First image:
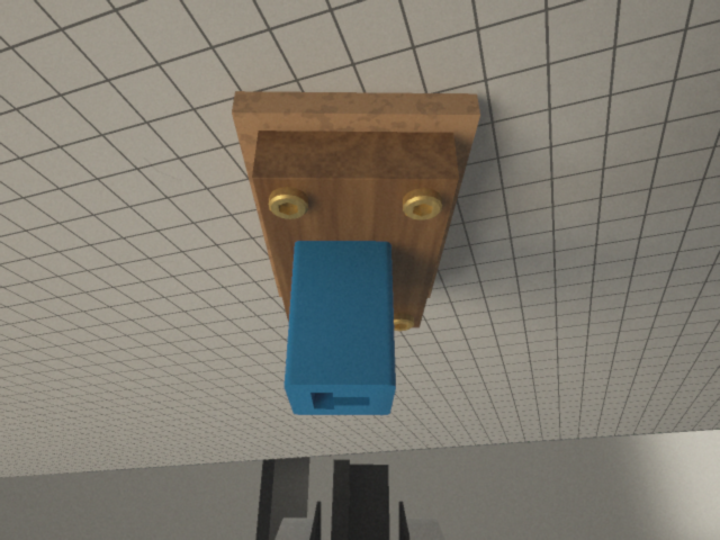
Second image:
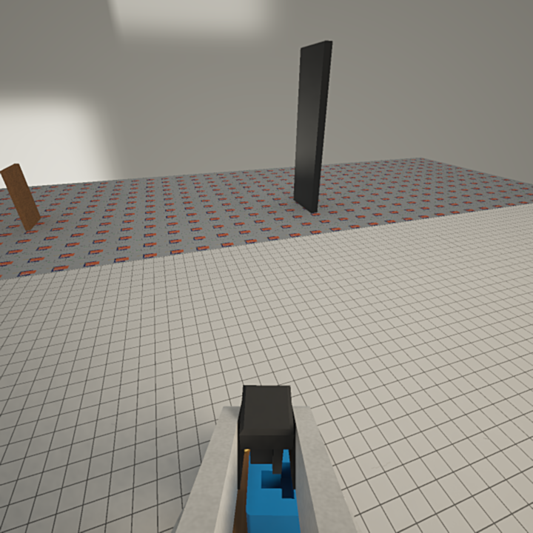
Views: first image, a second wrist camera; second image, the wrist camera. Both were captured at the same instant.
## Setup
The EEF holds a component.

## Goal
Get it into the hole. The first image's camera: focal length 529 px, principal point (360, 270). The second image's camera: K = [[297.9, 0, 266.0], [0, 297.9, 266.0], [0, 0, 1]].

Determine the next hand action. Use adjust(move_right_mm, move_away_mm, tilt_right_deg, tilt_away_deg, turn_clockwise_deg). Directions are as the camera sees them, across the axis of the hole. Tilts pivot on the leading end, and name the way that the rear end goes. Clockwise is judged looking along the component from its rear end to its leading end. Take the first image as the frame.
adjust(-3.7, -1.1, 1, 6, 1)
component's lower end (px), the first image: (361, 467)
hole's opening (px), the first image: (341, 401)
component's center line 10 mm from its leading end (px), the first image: (360, 531)
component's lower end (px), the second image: (265, 456)
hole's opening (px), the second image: (277, 479)
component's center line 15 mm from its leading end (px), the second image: (266, 433)
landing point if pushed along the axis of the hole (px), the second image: (265, 475)
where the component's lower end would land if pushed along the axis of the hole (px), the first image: (361, 403)

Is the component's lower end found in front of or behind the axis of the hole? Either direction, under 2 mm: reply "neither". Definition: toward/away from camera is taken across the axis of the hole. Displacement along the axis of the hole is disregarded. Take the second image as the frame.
neither

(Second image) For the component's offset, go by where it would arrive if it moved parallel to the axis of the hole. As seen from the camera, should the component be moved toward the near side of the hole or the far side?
near

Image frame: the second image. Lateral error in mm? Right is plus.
-4 mm

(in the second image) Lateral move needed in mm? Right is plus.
4 mm
